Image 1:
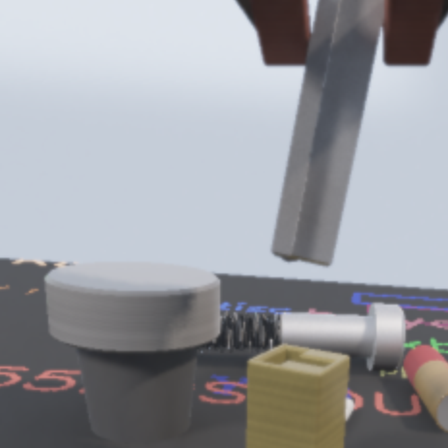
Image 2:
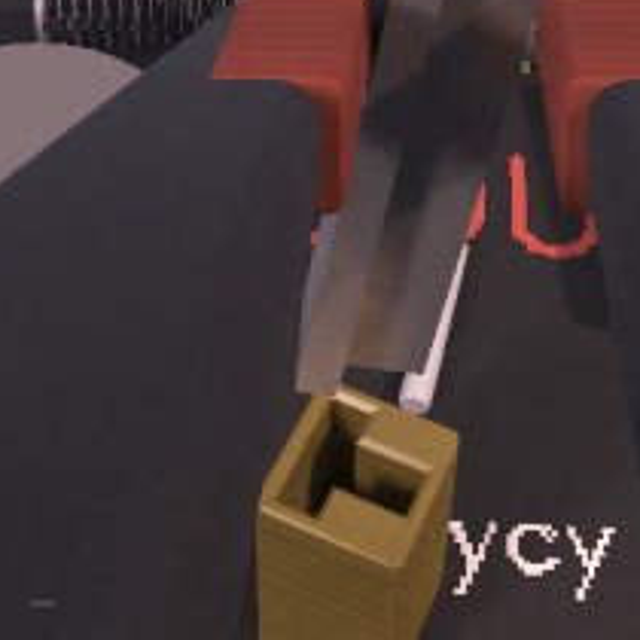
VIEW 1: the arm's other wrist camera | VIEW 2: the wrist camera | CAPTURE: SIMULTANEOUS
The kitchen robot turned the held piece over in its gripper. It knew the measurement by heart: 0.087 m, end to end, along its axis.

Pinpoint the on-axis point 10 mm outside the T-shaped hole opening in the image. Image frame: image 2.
(362, 417)
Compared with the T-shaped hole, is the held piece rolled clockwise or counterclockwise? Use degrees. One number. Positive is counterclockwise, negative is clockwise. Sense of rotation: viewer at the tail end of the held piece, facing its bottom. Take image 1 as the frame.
22.8
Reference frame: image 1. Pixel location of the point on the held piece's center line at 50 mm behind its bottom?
(351, 10)
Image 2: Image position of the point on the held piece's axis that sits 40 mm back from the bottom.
(440, 60)
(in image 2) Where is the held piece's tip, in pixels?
(360, 354)
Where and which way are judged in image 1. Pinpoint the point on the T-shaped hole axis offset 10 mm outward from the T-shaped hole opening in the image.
(301, 315)
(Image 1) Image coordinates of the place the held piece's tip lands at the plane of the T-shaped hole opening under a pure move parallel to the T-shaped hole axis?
(297, 357)
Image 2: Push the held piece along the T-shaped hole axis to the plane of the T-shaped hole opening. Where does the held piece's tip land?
(354, 467)
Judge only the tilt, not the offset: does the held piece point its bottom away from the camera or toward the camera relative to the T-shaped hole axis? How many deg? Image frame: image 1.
Toward, 5.9°
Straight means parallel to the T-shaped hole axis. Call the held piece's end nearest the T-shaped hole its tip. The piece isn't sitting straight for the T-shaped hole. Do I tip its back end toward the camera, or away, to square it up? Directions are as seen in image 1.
Toward
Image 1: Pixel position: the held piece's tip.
(301, 261)
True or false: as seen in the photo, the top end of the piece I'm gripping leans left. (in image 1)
False
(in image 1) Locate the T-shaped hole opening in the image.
(300, 358)
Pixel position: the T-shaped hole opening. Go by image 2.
(359, 467)
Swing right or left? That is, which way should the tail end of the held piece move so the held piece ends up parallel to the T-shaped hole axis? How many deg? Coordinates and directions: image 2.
Left, 8.8°
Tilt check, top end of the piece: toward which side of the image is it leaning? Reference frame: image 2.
Right
